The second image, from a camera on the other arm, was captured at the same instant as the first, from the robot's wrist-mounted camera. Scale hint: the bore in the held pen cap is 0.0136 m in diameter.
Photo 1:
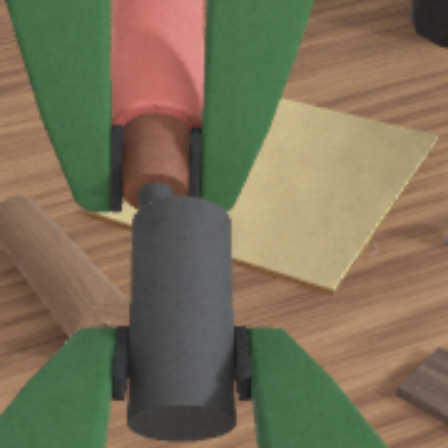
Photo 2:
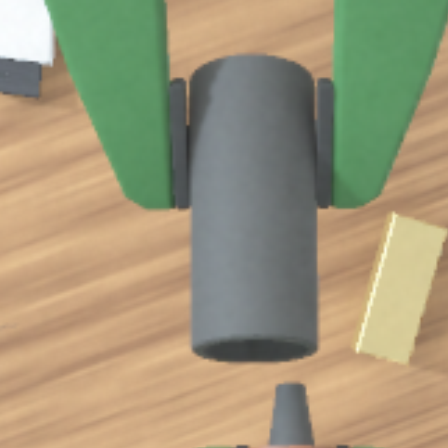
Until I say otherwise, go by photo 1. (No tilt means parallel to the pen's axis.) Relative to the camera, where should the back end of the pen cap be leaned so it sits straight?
Toward the camera

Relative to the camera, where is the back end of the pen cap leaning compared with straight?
Away from the camera

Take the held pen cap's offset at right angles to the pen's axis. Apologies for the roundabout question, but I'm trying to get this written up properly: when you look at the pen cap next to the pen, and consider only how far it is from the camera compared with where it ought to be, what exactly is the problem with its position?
It's too close to the camera

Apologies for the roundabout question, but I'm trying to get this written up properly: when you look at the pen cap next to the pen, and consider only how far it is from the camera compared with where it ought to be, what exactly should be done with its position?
Move it farther from the camera

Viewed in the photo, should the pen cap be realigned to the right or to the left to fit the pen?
Left
